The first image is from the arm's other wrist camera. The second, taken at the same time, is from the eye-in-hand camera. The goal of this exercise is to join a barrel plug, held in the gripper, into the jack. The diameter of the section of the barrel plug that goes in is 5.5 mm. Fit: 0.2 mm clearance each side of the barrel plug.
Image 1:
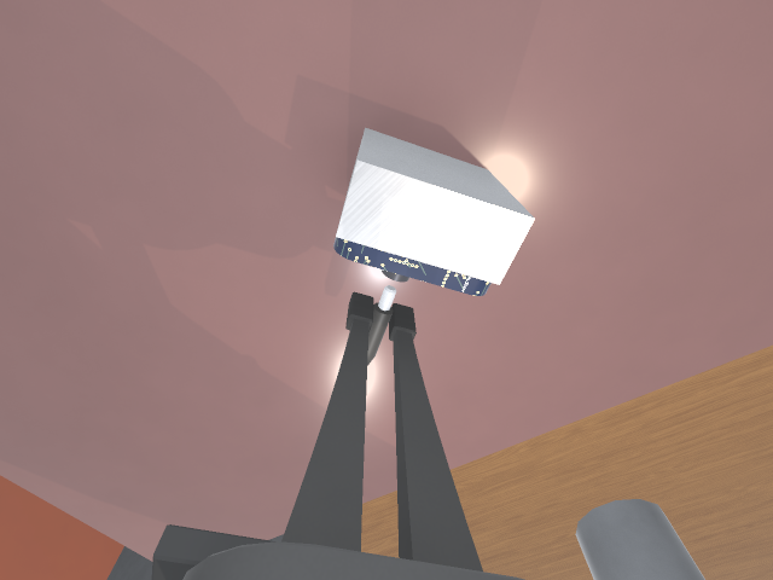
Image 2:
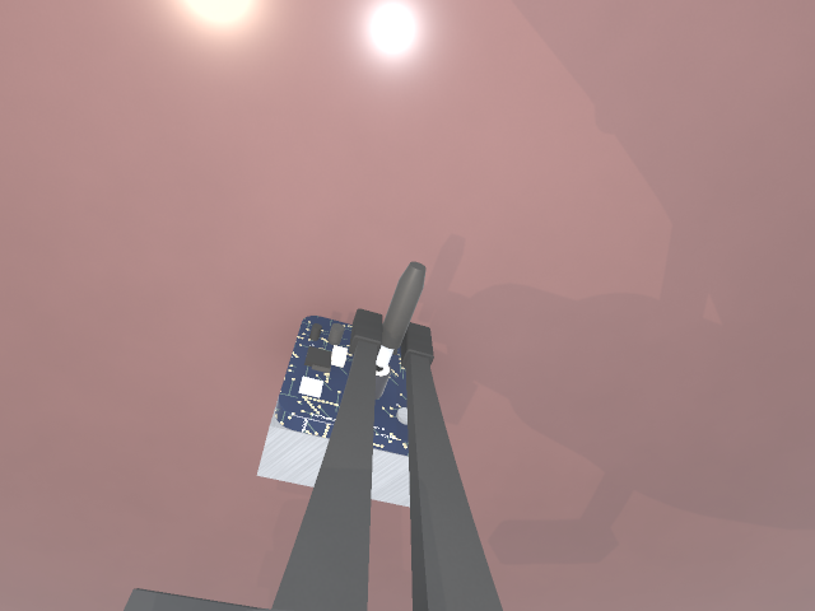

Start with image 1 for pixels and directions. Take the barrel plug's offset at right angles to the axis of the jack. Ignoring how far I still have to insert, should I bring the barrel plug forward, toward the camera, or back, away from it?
I should bring it back.

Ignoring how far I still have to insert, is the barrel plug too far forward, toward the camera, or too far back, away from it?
It's too far forward.

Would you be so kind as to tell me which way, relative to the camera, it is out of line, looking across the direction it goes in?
Toward the camera
